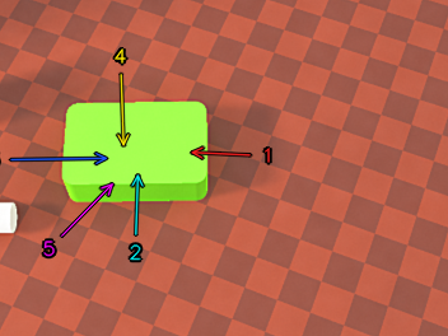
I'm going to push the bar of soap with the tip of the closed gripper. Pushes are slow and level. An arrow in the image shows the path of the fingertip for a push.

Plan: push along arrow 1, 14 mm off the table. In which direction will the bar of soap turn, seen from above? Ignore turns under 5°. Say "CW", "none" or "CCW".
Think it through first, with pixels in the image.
The push goes from (250, 155) to (192, 152).
In the image, it goes mostly left.
The center of mass is at (137, 151).
The push's line passes through the center of mass.
Pushing left, through the center of mass, slides it with almost no turn.
Answer: none
